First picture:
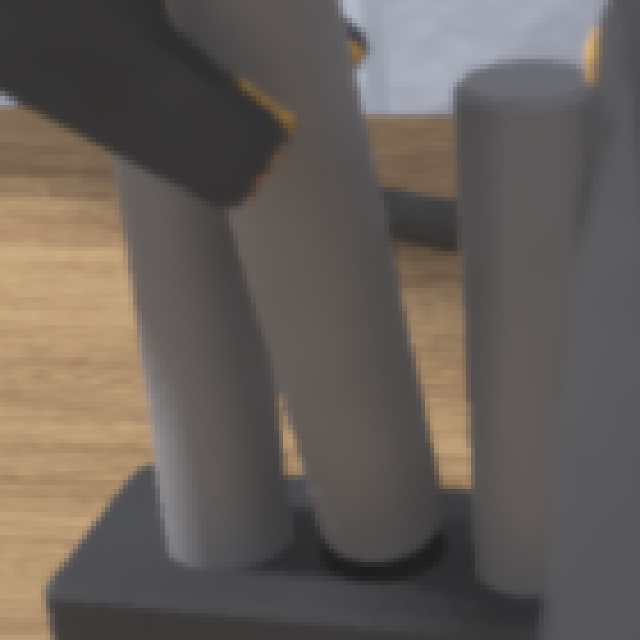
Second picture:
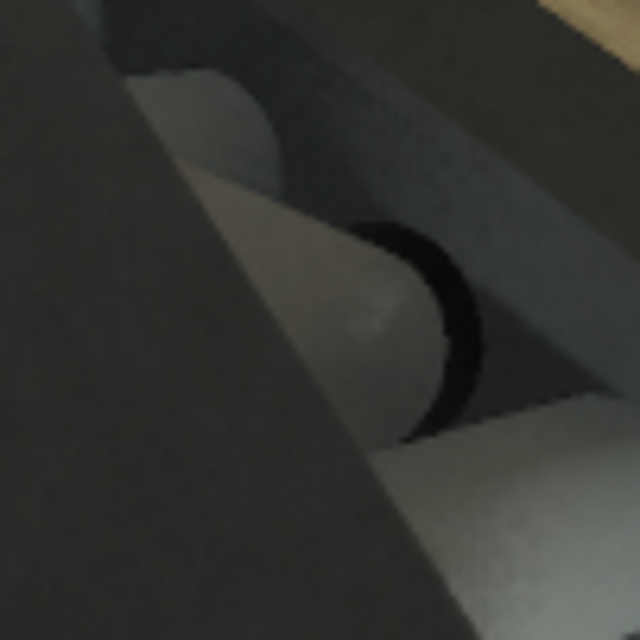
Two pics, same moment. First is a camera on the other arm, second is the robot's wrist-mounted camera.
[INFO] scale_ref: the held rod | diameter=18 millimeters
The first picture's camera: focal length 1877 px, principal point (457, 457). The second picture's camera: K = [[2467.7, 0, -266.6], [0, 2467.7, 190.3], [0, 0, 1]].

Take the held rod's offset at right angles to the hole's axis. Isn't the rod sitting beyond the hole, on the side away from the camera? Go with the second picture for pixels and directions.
Yes
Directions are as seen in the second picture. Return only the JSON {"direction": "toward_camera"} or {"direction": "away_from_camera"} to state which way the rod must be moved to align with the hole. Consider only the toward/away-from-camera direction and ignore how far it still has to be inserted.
{"direction": "toward_camera"}
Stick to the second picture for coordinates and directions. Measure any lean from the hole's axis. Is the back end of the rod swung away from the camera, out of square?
No
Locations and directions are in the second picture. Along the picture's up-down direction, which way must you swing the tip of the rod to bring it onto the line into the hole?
Upward
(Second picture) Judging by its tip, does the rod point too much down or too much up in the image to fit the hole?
down
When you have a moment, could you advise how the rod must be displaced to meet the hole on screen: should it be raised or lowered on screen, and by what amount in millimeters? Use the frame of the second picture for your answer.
Raised, 1.0 mm
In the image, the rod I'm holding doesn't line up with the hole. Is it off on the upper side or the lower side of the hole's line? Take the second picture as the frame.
lower
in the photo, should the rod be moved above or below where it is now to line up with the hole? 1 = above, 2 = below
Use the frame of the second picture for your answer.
1
